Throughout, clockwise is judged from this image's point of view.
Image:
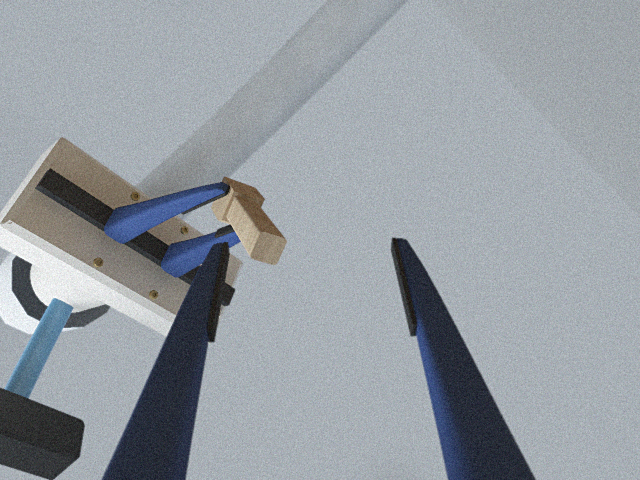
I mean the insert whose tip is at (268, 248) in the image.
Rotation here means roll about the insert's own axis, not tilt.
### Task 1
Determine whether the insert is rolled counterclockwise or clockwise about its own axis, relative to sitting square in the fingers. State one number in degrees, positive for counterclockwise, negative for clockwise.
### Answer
+18
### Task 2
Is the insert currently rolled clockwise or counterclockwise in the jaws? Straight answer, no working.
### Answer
Counterclockwise
